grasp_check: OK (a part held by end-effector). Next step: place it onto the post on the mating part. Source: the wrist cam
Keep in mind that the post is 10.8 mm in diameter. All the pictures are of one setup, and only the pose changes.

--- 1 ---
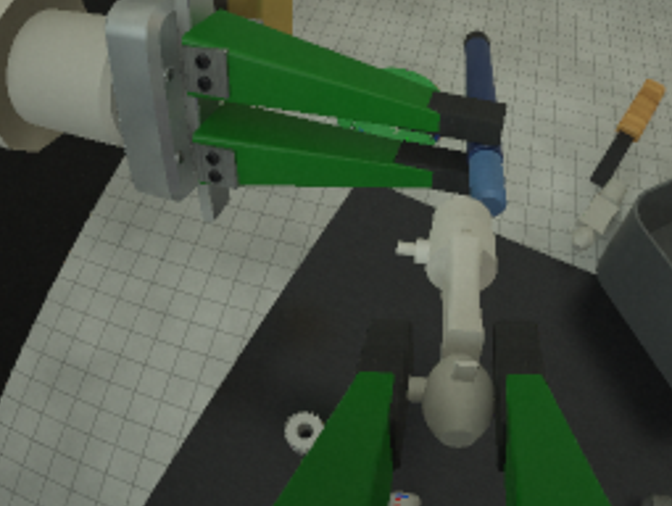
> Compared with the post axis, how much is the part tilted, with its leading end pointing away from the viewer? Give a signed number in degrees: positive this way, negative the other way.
1.4
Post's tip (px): (488, 207)
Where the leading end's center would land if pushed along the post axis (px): (462, 211)

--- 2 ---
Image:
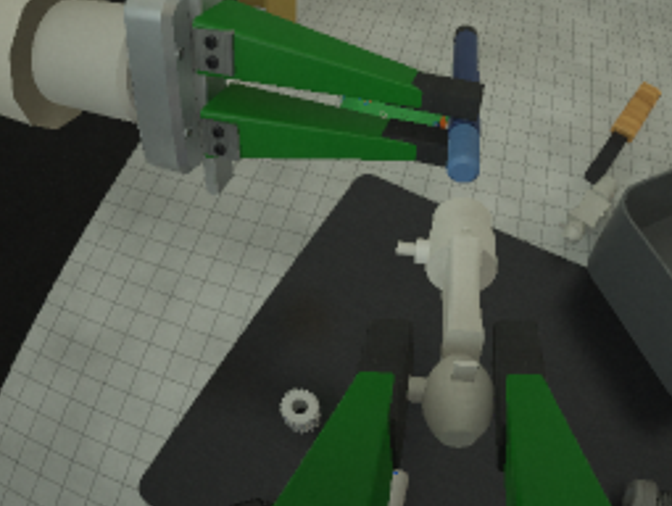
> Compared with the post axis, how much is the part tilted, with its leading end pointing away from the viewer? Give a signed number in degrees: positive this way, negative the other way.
0.0
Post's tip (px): (463, 172)
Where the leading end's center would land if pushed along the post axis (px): (463, 172)

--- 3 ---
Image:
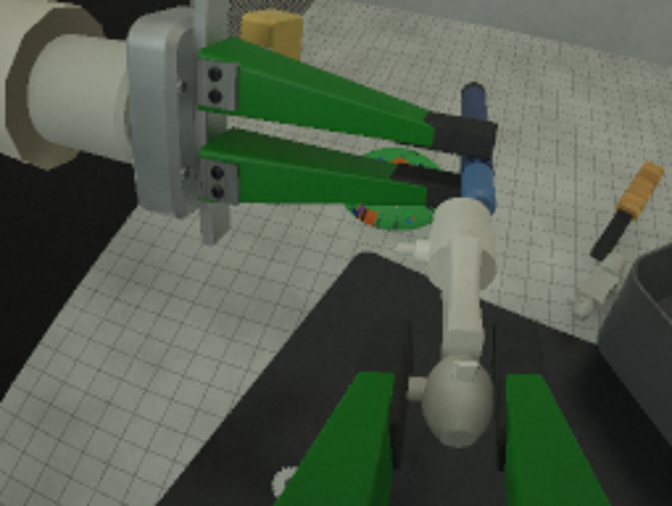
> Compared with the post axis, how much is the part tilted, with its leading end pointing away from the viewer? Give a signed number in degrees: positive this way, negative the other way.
-10.2
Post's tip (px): (479, 207)
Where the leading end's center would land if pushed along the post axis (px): (462, 206)

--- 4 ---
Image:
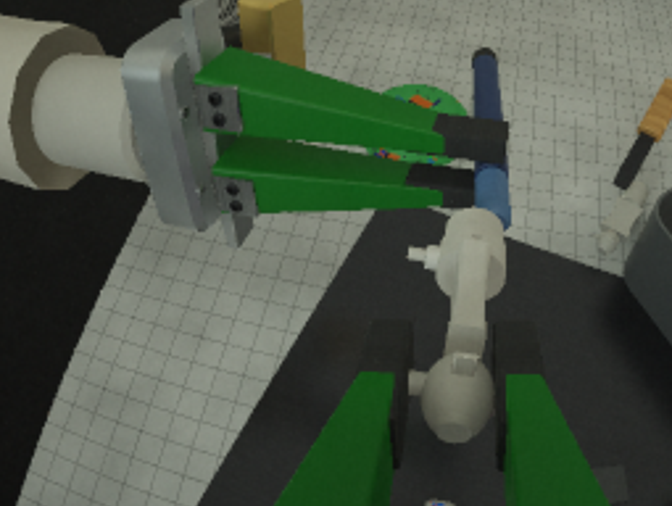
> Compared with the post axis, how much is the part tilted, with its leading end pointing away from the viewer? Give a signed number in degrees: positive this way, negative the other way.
5.7
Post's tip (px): (494, 224)
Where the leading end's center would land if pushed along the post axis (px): (474, 217)

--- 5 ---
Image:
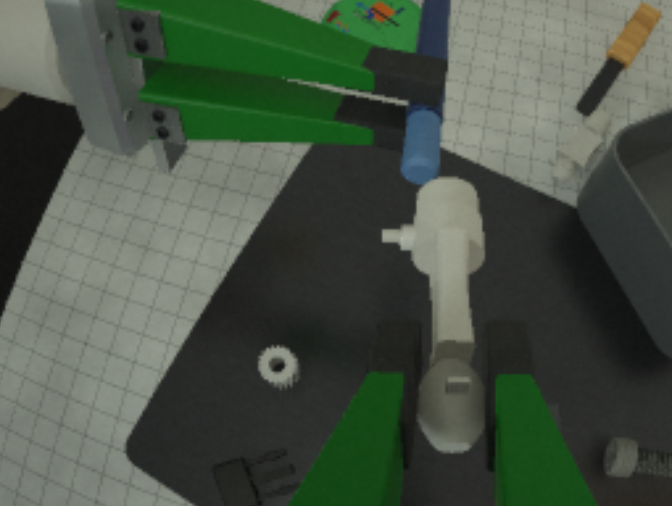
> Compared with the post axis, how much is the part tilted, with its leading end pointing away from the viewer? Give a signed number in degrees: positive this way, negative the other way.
0.3
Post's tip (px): (419, 174)
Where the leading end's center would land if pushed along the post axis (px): (447, 184)

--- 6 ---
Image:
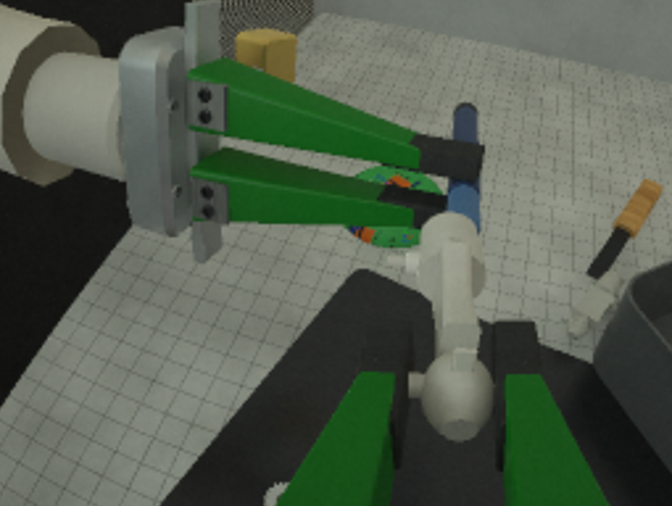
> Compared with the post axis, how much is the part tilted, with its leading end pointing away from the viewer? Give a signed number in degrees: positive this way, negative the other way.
-4.3
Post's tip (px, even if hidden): (463, 231)
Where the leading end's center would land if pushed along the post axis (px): (449, 227)

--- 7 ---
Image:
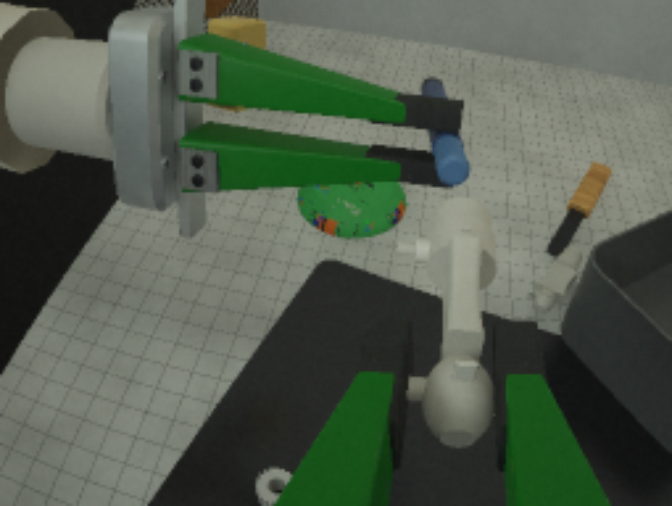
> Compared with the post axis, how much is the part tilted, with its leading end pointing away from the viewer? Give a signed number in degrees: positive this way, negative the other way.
-11.4
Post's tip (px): (454, 172)
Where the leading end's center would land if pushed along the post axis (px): (454, 186)

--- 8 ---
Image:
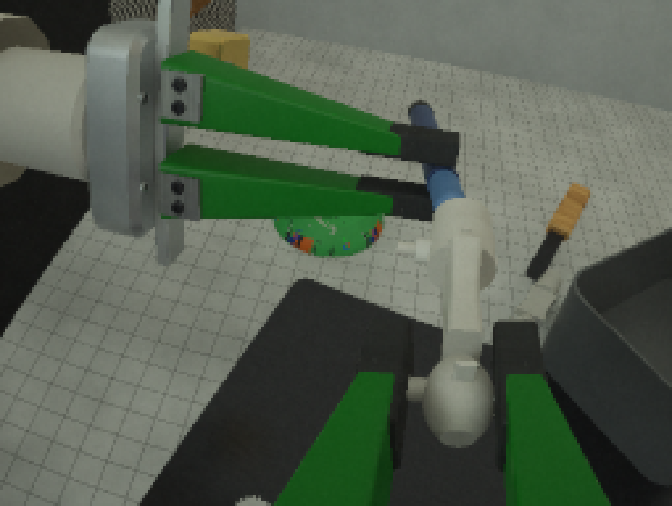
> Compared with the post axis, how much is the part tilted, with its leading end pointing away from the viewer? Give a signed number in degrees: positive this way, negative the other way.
-10.7
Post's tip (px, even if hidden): (452, 211)
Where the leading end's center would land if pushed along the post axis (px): (456, 202)
